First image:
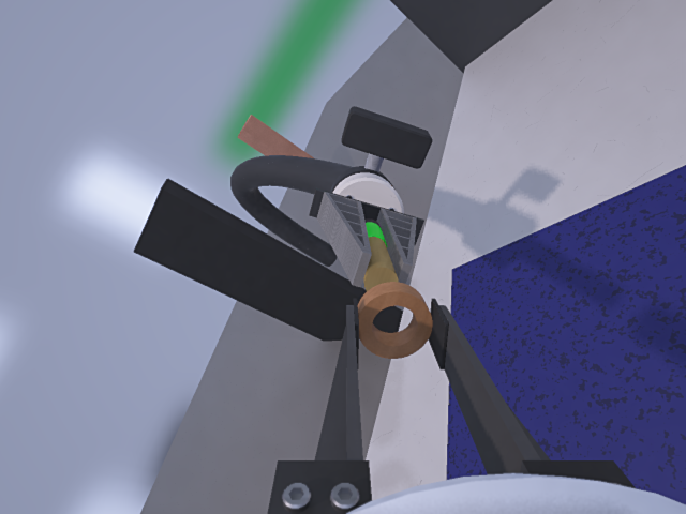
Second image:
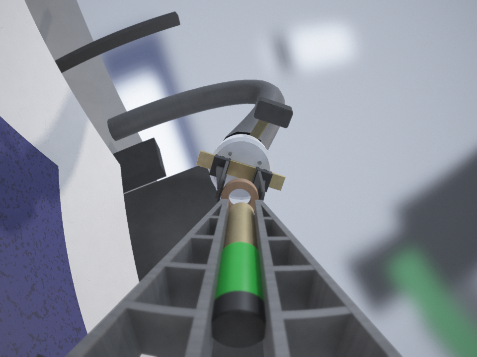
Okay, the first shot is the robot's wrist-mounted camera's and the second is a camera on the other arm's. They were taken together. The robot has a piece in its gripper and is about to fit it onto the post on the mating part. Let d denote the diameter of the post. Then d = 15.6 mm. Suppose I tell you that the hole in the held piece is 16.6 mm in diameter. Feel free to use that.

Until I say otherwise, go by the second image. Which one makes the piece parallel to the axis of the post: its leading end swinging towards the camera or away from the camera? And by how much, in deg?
0°
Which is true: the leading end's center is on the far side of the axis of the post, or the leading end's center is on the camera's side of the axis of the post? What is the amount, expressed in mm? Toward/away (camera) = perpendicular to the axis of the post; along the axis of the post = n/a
Far side, 0.6 mm
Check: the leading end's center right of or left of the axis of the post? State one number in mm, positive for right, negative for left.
-1.5
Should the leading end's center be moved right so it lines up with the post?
Yes
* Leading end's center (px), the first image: [391, 314]
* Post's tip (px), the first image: [381, 283]
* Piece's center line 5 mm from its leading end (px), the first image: [393, 320]
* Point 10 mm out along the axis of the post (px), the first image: [383, 292]
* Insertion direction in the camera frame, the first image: [0.00, -0.32, 0.95]
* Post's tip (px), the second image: [241, 214]
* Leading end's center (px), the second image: [239, 199]
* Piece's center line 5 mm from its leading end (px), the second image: [239, 197]
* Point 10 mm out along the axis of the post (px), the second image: [241, 208]
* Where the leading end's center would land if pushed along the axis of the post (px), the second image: [238, 215]
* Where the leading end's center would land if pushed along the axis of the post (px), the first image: [383, 285]
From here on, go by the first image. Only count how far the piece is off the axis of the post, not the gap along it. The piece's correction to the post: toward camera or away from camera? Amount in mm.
Toward camera, 1.3 mm.
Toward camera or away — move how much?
1.3 mm toward the camera.
